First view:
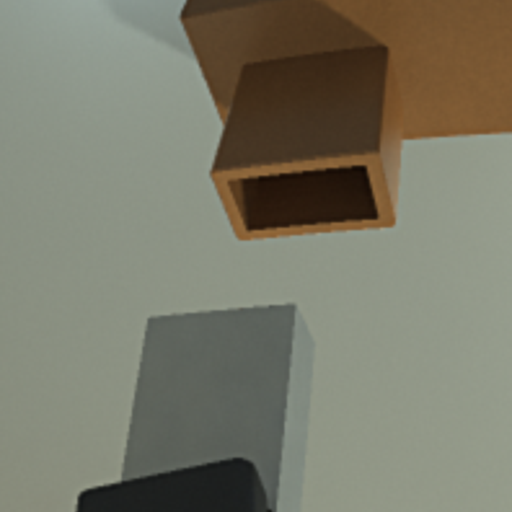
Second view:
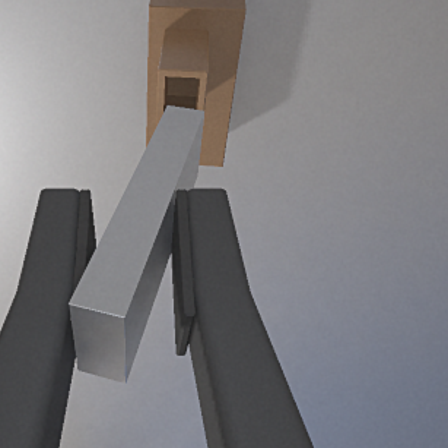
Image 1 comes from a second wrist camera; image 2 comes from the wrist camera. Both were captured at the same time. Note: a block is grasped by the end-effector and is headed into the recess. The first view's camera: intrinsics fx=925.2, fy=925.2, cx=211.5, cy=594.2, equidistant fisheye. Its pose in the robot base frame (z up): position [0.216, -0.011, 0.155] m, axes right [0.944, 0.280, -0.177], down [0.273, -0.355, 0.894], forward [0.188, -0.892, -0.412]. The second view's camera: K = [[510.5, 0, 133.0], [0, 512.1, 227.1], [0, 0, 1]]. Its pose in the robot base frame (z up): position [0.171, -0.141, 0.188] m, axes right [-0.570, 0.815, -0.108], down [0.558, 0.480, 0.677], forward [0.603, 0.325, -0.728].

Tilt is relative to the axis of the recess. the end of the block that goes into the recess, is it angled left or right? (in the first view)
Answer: left
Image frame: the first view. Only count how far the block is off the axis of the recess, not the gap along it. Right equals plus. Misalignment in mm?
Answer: -5.9 mm
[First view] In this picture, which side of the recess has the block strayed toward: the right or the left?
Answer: It has strayed toward the left.
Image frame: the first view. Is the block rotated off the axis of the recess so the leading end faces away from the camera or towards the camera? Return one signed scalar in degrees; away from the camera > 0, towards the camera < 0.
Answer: -9.7
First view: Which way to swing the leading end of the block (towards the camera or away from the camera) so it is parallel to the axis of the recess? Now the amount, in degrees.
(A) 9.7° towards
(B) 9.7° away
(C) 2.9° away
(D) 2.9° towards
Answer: B
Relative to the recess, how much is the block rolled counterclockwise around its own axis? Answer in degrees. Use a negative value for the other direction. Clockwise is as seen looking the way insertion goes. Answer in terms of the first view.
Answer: 0.0
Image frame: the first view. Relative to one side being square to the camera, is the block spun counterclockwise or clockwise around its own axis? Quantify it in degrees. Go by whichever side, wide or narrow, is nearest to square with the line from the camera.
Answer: counterclockwise, 22.4°
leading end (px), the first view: (232, 328)
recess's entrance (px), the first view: (303, 198)
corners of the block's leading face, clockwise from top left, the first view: (148, 316), (296, 303), (315, 342), (175, 352)
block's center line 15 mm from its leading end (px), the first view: (218, 435)
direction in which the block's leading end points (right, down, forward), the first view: [0.12, -0.96, 0.25]
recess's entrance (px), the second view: (180, 108)
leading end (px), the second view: (183, 141)
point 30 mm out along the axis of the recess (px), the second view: (175, 168)
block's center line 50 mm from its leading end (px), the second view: (123, 286)
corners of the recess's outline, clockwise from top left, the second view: (165, 76), (200, 78), (194, 138), (162, 136)
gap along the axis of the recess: 26.4 mm
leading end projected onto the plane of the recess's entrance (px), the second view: (186, 91)
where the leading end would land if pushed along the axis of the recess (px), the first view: (262, 195)
